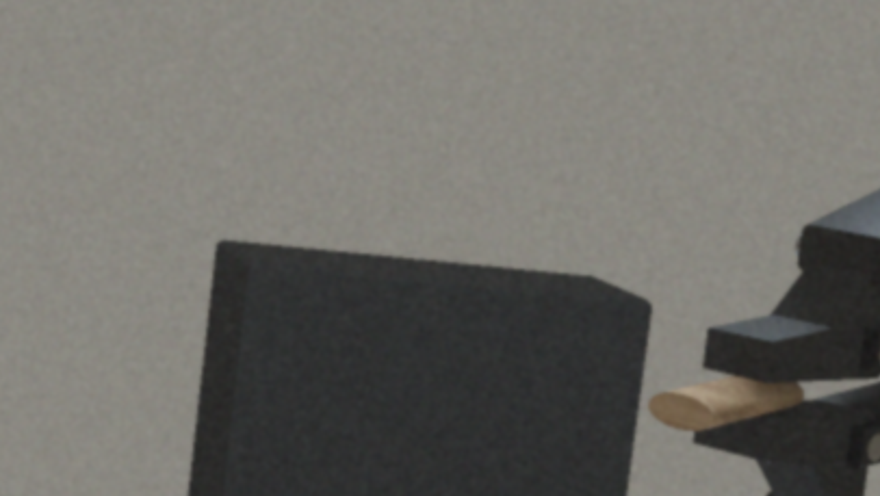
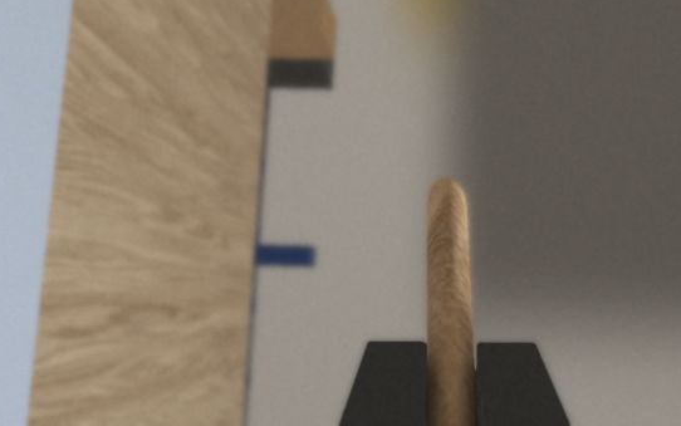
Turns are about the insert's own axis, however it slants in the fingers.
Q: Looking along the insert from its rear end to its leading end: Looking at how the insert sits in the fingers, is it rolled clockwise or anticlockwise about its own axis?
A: Anticlockwise
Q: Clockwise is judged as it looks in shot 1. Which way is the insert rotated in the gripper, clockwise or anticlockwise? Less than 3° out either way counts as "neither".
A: Clockwise
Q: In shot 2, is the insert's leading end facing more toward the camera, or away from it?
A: Away
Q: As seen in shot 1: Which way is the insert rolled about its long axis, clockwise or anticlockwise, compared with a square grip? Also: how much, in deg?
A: Clockwise, 4°
